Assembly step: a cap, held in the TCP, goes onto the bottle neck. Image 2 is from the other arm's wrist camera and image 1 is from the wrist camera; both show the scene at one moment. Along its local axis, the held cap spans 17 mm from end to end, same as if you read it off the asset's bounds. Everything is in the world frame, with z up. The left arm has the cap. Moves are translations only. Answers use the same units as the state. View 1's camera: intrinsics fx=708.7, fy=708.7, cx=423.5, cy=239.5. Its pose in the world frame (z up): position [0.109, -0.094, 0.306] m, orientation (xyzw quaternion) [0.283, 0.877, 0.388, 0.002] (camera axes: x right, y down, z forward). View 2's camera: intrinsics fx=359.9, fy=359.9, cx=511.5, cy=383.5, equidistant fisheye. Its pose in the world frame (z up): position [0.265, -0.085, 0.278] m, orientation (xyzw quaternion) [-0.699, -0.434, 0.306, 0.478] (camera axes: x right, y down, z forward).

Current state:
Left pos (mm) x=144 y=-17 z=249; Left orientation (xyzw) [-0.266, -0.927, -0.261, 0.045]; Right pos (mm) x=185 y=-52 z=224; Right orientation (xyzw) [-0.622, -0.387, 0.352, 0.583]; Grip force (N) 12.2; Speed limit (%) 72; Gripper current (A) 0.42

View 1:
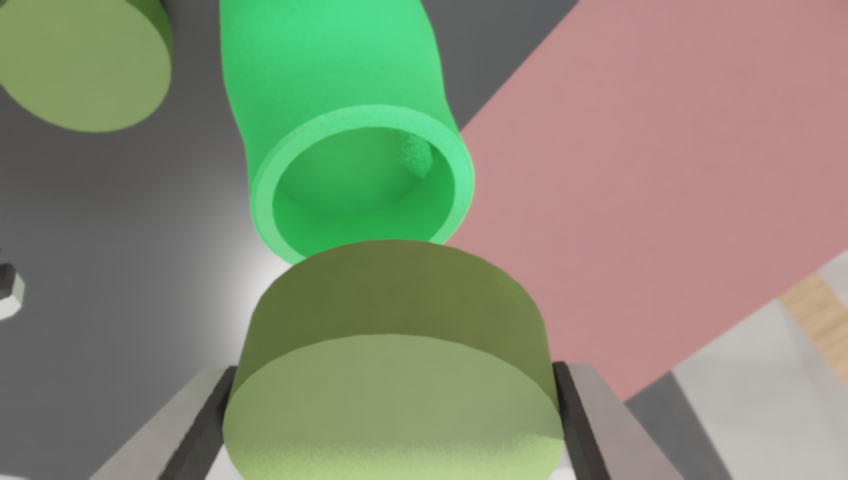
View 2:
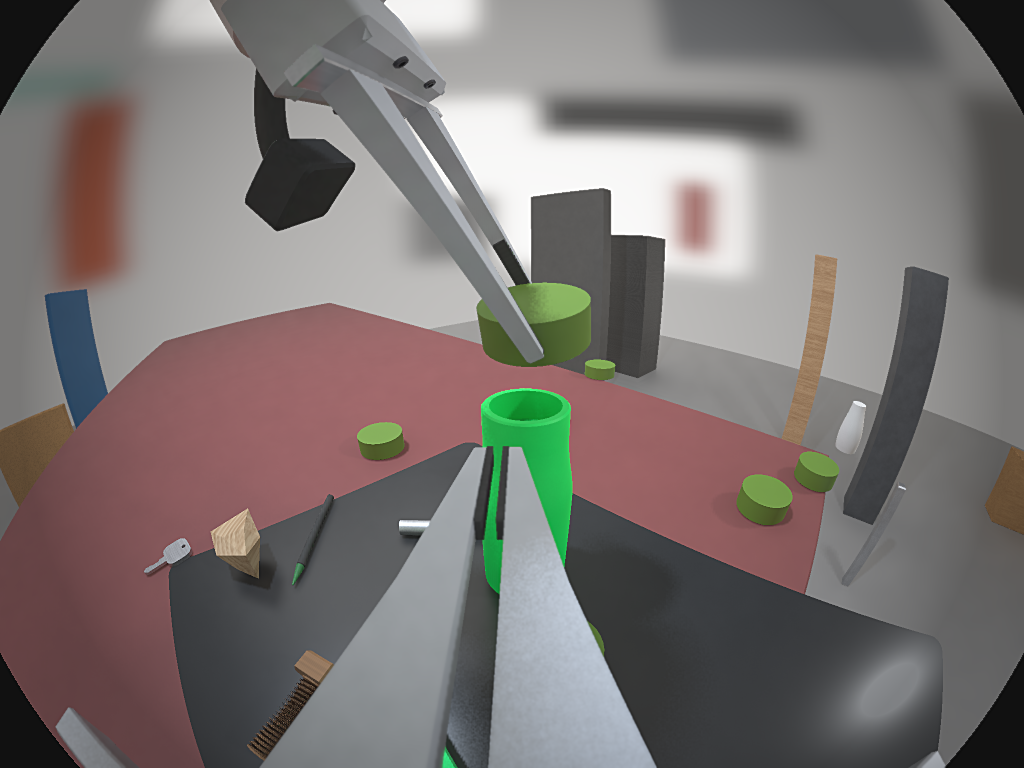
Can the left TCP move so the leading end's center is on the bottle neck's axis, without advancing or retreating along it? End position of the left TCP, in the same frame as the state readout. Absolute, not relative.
x=142 y=-21 z=249
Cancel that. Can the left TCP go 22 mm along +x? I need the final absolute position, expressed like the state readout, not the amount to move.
x=166 y=-17 z=249
